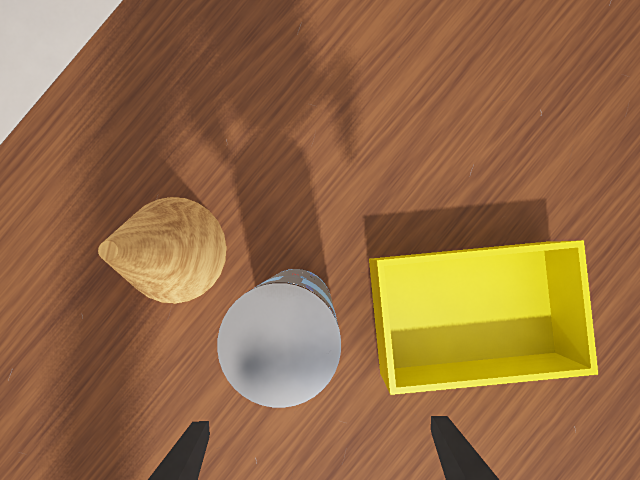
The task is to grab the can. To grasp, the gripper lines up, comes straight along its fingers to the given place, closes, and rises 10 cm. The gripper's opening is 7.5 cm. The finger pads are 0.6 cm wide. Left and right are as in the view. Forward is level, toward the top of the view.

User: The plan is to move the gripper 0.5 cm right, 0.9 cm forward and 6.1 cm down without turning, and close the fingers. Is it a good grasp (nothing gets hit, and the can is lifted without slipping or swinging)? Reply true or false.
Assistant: false

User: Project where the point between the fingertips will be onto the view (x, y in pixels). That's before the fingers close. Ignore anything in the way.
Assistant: (329, 354)
